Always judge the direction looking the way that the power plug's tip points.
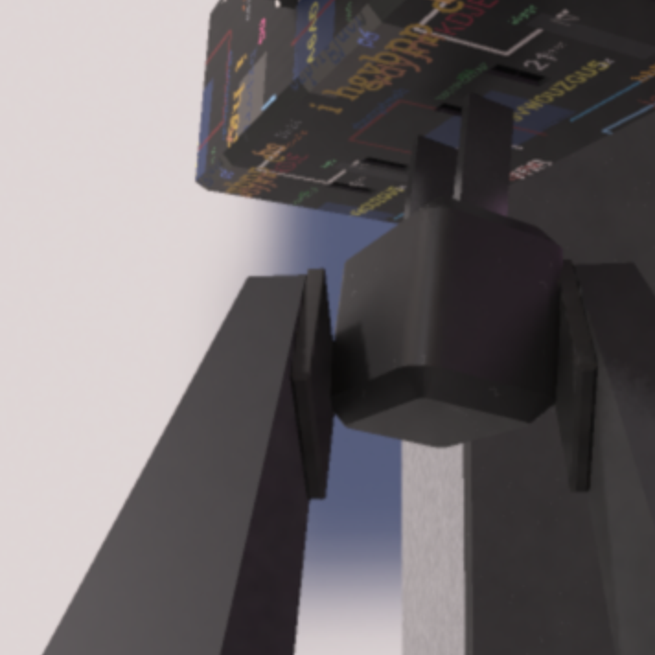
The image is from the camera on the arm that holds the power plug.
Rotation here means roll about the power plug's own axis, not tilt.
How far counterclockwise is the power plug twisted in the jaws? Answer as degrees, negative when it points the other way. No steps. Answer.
-30.6

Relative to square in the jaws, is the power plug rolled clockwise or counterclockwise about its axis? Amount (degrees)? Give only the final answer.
clockwise, 30.6 degrees
